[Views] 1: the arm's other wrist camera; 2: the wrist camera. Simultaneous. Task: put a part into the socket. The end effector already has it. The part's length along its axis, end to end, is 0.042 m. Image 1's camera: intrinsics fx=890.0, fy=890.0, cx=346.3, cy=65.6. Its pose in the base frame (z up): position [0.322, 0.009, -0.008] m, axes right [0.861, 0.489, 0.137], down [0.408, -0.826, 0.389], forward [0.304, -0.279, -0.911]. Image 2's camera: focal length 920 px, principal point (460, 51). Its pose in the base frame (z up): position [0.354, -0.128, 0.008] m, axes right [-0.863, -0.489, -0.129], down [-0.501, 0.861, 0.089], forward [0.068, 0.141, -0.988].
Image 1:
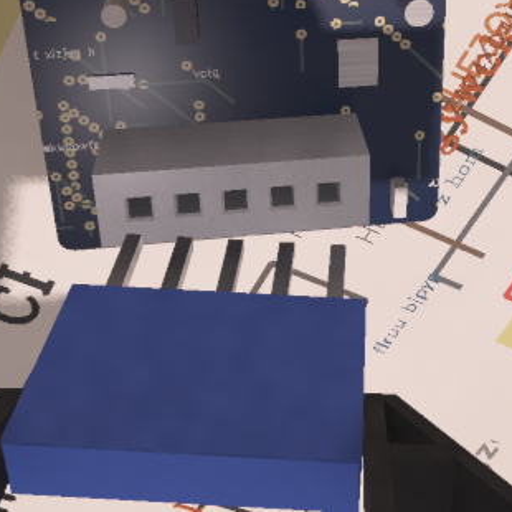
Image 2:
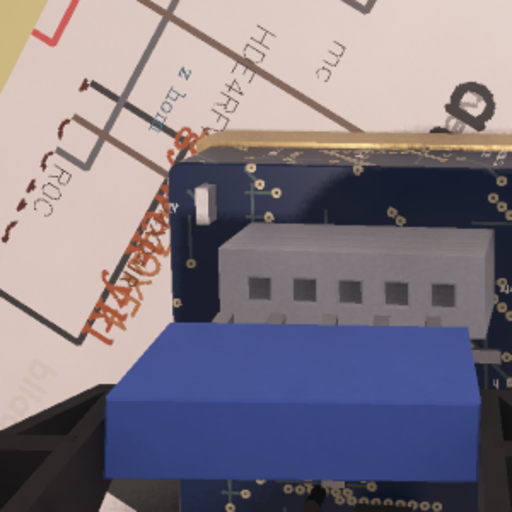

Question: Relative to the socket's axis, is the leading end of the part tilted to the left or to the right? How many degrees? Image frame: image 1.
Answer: right, 10°
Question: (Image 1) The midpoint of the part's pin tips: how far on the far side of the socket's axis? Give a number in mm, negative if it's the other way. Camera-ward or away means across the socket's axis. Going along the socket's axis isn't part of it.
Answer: 0.0
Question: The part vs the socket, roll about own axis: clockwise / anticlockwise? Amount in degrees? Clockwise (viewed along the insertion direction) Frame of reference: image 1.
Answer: clockwise, 2°
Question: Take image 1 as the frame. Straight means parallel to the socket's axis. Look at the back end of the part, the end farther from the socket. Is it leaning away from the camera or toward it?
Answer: Away
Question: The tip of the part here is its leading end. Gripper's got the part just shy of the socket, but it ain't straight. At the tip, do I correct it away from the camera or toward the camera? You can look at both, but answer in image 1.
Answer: Away
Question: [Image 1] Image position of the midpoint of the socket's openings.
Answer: (235, 201)
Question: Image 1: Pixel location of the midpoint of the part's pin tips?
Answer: (236, 245)
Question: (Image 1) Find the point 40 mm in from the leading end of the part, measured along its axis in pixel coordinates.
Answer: (185, 463)
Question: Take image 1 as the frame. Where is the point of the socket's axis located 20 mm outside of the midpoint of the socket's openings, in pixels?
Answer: (238, 271)
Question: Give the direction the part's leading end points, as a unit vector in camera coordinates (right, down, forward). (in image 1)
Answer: [0.04, -0.46, 0.89]
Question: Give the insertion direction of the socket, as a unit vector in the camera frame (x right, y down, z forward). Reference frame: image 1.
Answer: [-0.14, -0.39, 0.91]
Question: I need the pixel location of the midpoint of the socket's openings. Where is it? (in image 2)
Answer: (349, 293)
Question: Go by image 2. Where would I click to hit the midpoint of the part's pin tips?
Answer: (330, 322)
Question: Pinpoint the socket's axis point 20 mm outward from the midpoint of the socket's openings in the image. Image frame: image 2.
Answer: (316, 340)
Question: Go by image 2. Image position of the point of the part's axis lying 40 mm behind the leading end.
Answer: (296, 432)
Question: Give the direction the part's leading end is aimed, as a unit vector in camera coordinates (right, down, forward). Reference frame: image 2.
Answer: [-0.05, -0.02, 1.00]
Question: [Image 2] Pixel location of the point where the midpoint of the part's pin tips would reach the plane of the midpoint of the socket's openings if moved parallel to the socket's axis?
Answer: (350, 292)
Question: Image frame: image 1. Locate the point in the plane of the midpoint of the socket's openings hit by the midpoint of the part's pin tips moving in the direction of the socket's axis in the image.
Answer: (234, 201)
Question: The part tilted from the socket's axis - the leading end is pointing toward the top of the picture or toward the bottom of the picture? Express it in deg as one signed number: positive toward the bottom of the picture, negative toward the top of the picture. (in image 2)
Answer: +4
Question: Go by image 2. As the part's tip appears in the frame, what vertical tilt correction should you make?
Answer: Tip tilted up
